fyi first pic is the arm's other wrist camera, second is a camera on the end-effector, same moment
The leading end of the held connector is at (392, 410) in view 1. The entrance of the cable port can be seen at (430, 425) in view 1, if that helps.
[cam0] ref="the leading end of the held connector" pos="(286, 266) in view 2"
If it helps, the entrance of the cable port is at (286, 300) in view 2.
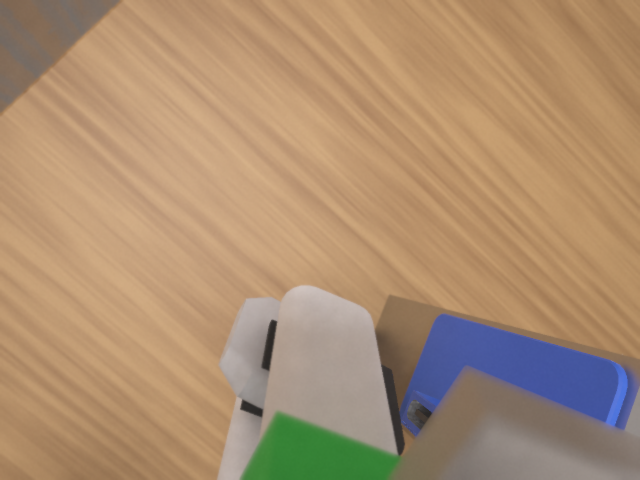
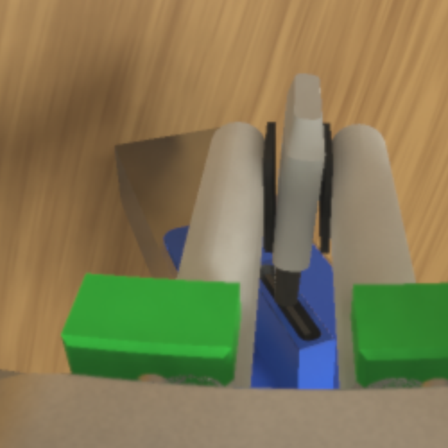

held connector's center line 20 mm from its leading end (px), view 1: (323, 374)
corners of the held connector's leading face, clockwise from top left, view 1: (392, 366), (406, 448), (393, 465), (381, 380)
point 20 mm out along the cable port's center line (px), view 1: (359, 397)
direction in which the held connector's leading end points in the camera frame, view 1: [0.86, 0.48, 0.16]
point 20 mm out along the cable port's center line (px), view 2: (286, 235)
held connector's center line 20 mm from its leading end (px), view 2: (295, 194)
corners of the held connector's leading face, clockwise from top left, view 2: (277, 230), (297, 232), (297, 307), (273, 305)
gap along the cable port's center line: 10.8 mm
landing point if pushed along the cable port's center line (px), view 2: (286, 300)
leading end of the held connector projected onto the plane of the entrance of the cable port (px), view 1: (430, 425)
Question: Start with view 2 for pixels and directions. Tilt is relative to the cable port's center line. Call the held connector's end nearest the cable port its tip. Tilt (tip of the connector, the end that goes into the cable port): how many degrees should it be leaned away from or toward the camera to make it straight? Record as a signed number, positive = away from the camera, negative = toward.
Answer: 2°
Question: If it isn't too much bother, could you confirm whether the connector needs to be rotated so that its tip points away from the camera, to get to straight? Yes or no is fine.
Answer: Yes
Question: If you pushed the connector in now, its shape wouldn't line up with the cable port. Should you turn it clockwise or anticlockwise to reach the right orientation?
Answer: Turn it anticlockwise.
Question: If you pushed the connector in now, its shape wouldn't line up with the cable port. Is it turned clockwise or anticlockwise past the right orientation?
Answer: It's turned clockwise past it.
